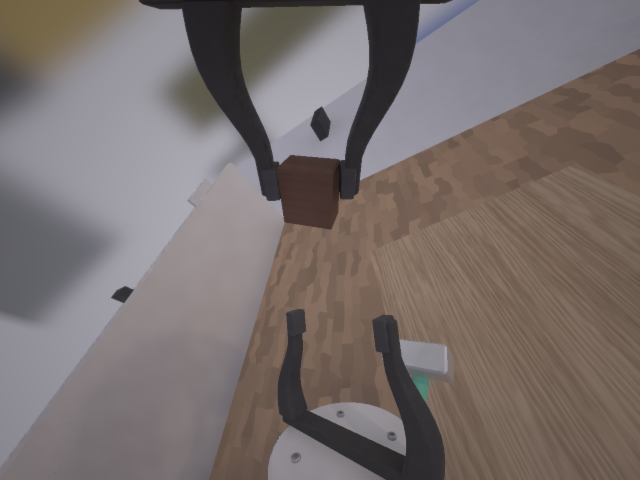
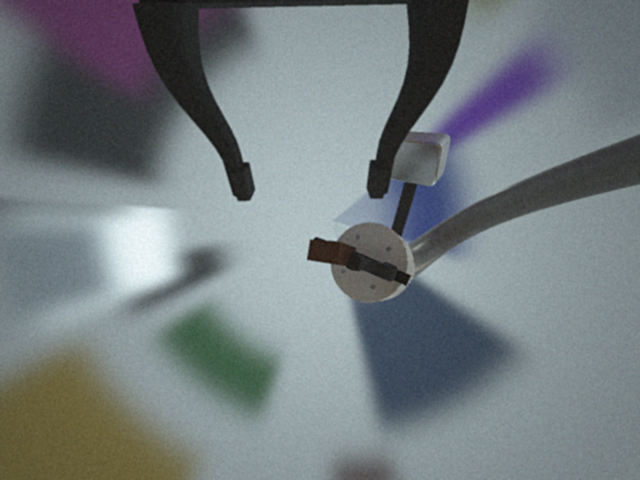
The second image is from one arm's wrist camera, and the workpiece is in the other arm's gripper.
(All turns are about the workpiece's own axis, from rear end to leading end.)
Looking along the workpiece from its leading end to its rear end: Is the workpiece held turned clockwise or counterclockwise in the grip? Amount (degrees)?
counterclockwise, 16°
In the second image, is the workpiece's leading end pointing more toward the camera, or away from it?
toward
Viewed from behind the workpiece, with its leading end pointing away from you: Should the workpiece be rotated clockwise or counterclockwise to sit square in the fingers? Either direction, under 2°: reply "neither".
counterclockwise
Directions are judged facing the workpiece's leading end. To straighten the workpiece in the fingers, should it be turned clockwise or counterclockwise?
clockwise
